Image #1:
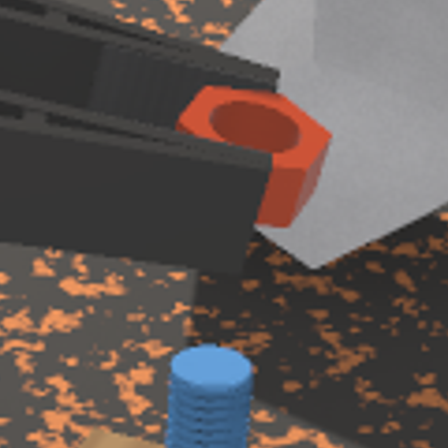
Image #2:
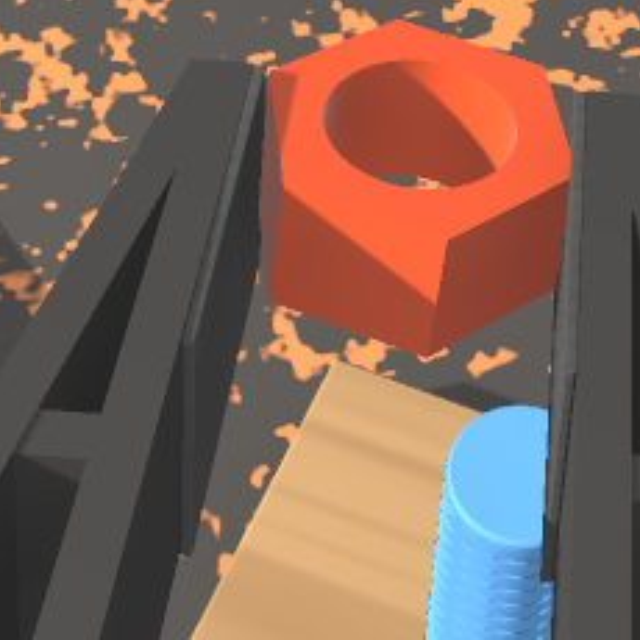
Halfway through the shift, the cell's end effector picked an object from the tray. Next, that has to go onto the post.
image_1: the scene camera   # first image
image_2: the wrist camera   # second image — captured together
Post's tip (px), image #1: (211, 366)
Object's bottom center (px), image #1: (237, 187)
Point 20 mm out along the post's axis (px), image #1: (223, 220)
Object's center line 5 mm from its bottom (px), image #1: (248, 152)
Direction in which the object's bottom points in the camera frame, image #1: [-0.12, 0.78, 0.61]
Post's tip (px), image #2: (523, 471)
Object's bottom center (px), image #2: (402, 239)
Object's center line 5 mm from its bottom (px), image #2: (413, 171)
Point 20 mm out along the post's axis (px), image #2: (555, 268)
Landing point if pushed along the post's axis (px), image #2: (383, 440)
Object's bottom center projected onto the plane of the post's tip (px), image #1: (226, 327)

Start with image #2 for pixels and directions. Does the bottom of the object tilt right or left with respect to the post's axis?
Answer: Left

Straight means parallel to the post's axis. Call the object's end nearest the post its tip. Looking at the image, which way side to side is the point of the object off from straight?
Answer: Left

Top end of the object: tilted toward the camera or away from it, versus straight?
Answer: Away

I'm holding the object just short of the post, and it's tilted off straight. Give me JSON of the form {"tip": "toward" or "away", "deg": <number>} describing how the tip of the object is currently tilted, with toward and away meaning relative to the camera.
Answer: {"tip": "toward", "deg": 10}

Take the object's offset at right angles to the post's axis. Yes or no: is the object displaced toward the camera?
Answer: No
